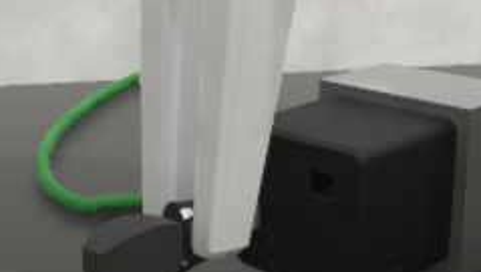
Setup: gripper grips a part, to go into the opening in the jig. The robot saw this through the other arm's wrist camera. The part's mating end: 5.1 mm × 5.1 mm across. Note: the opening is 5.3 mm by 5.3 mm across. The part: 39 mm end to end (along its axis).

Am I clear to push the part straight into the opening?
Yes. It's lined up and straight, so guide it straight in.
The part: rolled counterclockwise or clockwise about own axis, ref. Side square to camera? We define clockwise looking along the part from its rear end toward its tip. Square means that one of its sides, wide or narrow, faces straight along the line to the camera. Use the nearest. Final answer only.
Clockwise
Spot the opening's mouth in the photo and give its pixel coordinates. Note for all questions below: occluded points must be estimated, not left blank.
(321, 185)
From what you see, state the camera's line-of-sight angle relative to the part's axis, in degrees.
46.4
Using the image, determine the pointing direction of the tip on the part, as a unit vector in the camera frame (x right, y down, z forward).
[0.72, -0.22, 0.66]
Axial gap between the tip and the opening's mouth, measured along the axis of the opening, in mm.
21.7 mm
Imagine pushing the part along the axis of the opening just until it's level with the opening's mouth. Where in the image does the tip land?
(321, 185)
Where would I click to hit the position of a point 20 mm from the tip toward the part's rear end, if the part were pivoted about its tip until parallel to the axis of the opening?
(175, 239)
